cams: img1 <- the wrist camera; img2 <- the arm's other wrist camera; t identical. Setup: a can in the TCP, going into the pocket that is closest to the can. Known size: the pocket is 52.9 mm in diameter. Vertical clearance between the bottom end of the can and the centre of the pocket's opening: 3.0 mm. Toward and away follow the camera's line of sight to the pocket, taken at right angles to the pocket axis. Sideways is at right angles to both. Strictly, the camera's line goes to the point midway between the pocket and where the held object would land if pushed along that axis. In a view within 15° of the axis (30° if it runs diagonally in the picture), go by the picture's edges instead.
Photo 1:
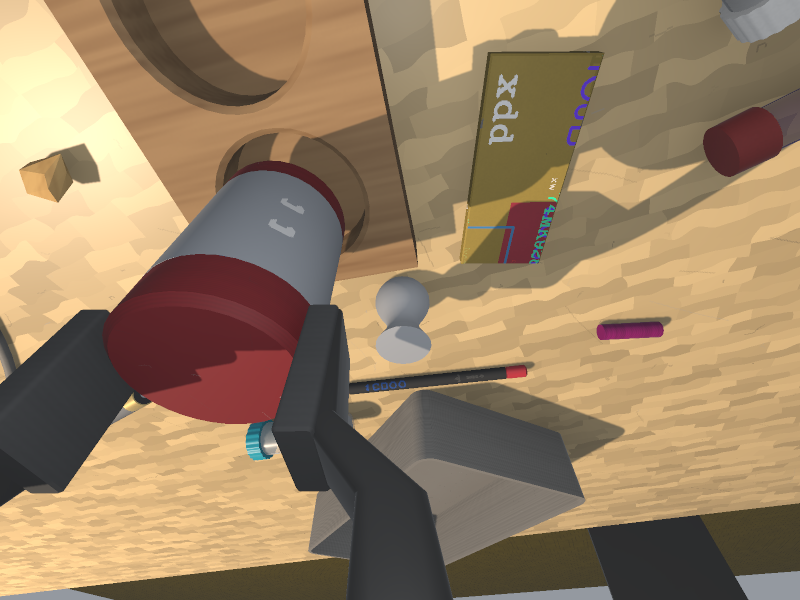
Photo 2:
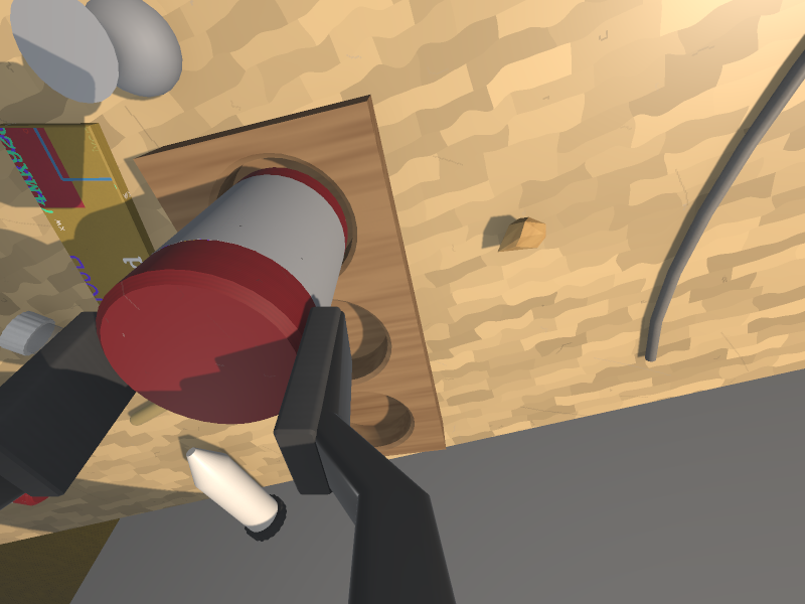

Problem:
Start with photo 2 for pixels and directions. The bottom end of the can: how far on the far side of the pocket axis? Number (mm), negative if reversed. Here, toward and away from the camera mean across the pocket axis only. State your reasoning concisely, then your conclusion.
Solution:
Photo 2: leading end at (289, 227), pocket at (284, 230)
Photo 1: leading end at (285, 219), pocket at (294, 209)
Let g be the gap along the axis, d the offset away from photo 2's camera, and s the offset to the right in photo 2
s ≈ 0.9 mm
In photo 2 it looks -1.9 mm out along the axis: 0.49 g + 0.87 d - 0.01 s = -1.9
In photo 1 it looks 4.8 mm out along the axis: 0.5 g - 0.86 d - 0.08 s = 4.8
Solving: g = 3.1 mm, d = -3.9 mm
So: -3.9
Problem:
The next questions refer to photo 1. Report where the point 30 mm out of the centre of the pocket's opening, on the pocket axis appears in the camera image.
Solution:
(274, 252)
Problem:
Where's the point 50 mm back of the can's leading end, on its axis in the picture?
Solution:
(243, 307)
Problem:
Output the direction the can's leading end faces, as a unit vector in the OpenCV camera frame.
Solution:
[0.01, -0.66, 0.76]
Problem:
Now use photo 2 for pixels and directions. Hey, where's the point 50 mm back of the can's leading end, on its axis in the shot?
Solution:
(242, 304)
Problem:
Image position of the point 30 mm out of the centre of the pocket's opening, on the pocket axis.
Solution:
(260, 269)
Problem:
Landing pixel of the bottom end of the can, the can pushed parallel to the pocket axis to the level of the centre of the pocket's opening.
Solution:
(291, 224)
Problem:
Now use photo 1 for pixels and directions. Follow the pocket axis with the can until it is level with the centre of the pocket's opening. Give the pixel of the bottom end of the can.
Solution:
(287, 215)
